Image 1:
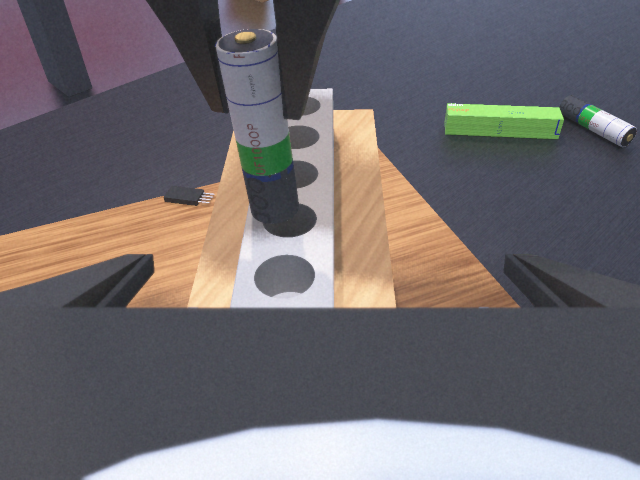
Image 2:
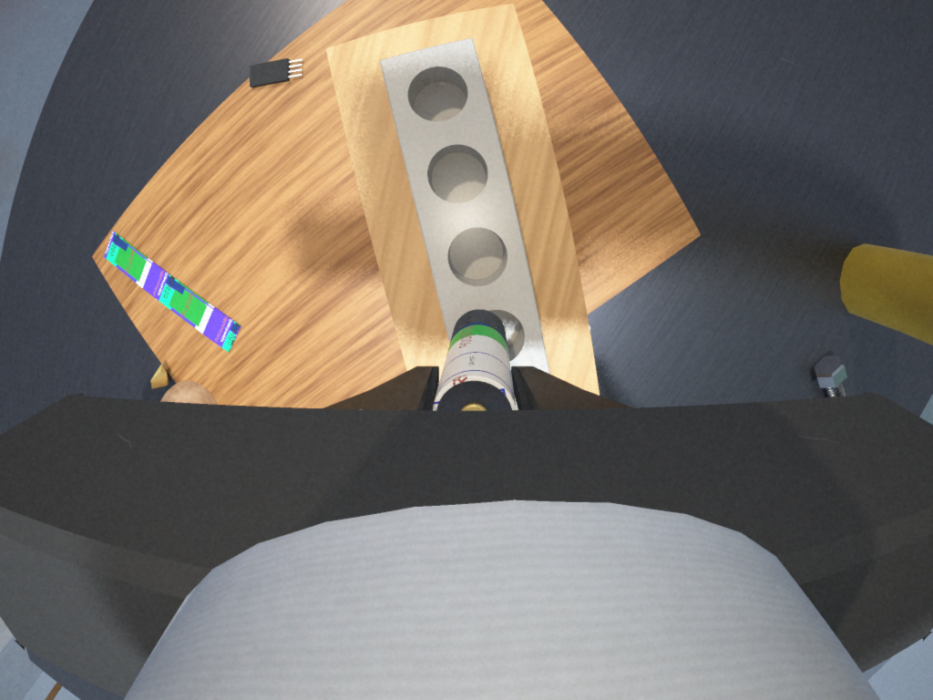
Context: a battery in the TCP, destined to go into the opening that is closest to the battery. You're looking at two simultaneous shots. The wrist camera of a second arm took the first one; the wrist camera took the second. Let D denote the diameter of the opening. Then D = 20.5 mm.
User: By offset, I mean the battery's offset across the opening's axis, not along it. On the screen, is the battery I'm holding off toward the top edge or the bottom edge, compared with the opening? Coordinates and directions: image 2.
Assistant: top
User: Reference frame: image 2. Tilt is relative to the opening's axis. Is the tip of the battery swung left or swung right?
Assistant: It's swung right.
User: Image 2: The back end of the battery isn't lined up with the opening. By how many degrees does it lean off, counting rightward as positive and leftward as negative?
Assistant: -2.5°
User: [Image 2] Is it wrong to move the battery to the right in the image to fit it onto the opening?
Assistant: No
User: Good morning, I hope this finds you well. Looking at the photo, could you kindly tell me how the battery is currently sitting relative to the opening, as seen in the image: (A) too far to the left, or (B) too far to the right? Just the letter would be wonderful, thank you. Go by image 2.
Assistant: A
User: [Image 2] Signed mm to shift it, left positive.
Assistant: -6.1 mm
